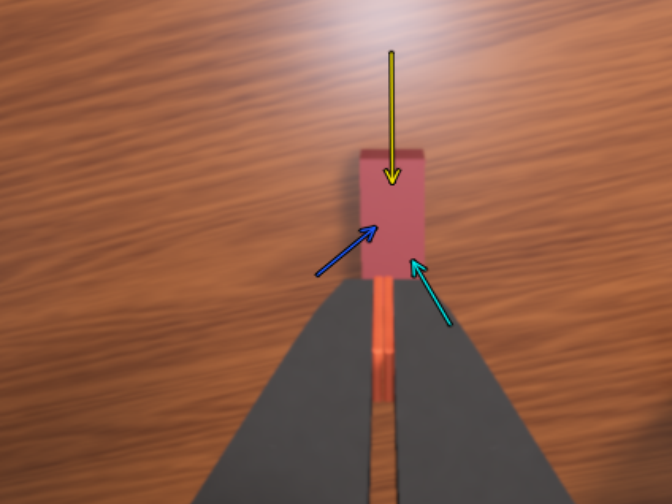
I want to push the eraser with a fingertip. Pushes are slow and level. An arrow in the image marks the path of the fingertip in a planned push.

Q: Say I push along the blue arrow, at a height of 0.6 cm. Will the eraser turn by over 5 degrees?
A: No
